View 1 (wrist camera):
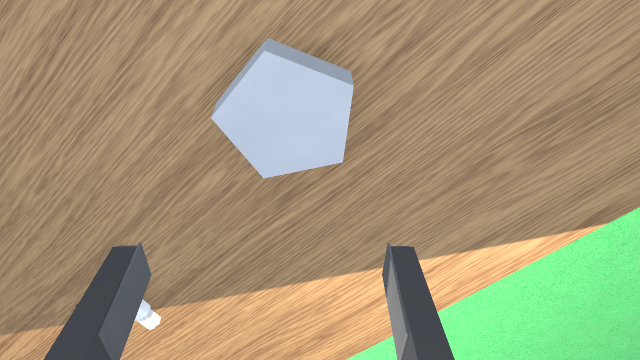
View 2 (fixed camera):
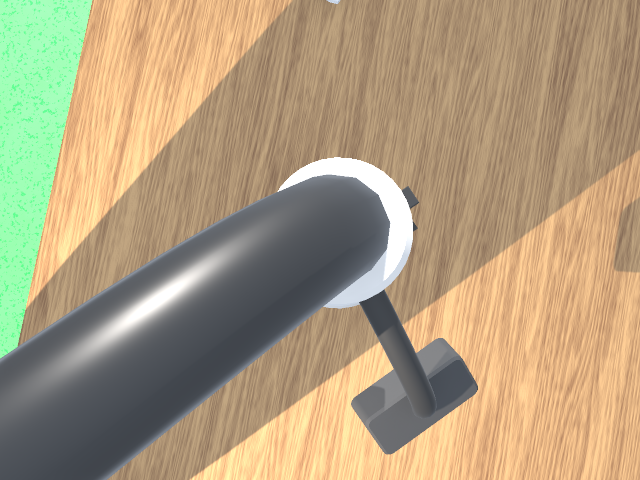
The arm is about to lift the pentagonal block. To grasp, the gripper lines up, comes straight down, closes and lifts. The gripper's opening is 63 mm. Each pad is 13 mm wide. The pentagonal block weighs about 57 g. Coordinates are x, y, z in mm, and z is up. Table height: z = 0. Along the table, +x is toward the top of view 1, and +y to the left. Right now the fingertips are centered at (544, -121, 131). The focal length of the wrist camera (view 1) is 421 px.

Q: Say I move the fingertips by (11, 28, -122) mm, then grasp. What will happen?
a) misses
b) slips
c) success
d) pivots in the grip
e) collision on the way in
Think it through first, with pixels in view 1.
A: Open fingertips: (160, 49) and (292, 51)
Their height above the table: 9 mm
Way in: a finger hits the pentagonal block at (292, 70).
Answer: e
